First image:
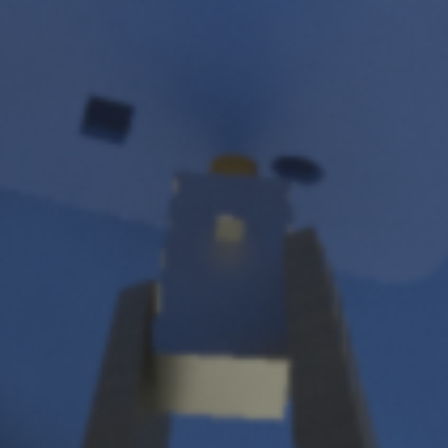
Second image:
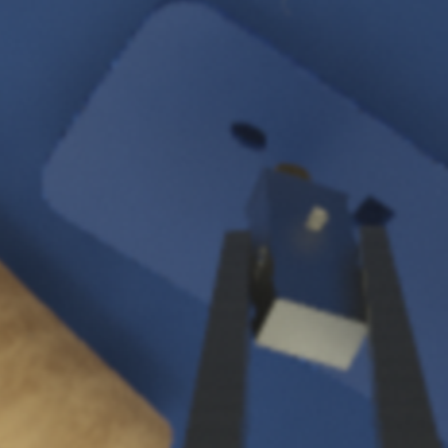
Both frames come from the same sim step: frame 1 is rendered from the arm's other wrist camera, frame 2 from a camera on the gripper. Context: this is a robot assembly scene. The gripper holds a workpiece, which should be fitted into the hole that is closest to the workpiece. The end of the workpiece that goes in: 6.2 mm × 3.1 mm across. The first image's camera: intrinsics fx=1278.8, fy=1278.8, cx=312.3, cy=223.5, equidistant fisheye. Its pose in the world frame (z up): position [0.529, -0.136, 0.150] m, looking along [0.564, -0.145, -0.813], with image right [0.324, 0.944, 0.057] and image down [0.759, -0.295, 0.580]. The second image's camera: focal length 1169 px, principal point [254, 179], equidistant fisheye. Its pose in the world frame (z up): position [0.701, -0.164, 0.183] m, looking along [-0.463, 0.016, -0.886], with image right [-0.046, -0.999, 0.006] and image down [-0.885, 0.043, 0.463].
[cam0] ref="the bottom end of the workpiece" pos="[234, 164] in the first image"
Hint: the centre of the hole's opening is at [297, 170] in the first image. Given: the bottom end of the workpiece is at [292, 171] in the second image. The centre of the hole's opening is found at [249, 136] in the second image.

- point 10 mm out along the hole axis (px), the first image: [301, 214]
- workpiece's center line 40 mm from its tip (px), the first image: [220, 364]
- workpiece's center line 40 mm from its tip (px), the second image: [310, 319]
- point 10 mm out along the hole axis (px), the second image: [249, 164]
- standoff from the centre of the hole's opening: 0.25 cm
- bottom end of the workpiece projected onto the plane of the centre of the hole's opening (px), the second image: [292, 164]
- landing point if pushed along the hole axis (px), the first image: [234, 153]

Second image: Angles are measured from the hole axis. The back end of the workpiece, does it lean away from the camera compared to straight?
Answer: Yes

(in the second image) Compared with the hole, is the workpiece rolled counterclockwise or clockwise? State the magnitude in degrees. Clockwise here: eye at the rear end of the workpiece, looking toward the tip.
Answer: counterclockwise, 14°

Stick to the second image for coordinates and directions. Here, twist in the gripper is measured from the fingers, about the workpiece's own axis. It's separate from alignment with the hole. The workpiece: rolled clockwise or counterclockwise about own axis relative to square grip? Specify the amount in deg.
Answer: clockwise, 24°

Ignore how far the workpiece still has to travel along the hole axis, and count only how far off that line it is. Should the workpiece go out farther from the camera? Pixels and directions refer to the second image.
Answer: No

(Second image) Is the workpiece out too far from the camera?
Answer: Yes

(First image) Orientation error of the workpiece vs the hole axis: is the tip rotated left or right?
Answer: right
